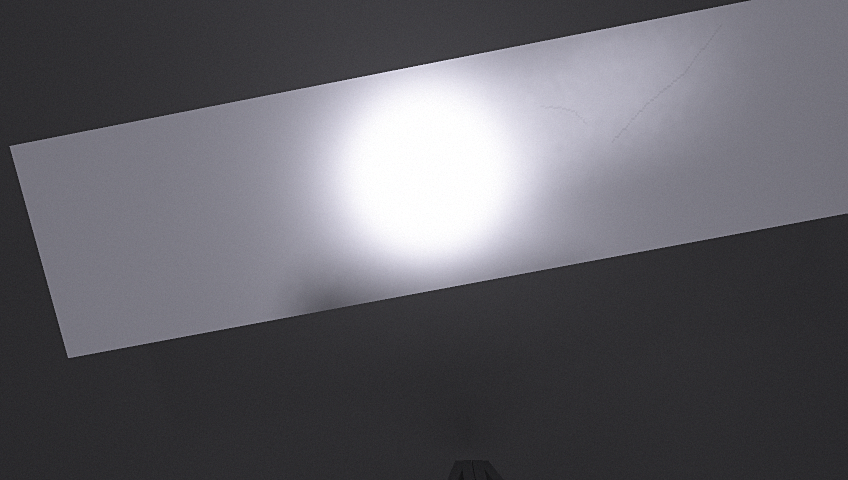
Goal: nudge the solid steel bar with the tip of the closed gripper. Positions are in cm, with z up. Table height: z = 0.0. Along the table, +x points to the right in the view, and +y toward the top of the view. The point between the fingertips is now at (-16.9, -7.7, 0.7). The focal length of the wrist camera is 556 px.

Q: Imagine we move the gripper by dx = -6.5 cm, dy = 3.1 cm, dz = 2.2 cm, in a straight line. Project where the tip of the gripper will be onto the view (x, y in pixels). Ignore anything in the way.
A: (142, 373)

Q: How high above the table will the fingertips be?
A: 2.9 cm

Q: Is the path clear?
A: Yes

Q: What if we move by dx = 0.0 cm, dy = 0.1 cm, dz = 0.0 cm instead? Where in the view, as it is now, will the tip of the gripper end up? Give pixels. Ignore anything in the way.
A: (471, 463)

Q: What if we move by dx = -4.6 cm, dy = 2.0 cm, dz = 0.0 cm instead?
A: (272, 386)
